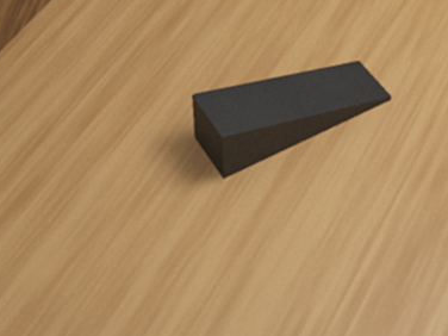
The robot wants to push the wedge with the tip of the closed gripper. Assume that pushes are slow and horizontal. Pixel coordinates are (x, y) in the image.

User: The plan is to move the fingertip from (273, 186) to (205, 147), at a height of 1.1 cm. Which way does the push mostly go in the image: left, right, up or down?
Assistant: left

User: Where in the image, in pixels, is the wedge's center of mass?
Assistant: (272, 115)

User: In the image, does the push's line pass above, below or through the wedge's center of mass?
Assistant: Below it

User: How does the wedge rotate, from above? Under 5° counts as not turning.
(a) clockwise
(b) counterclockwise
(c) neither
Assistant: a
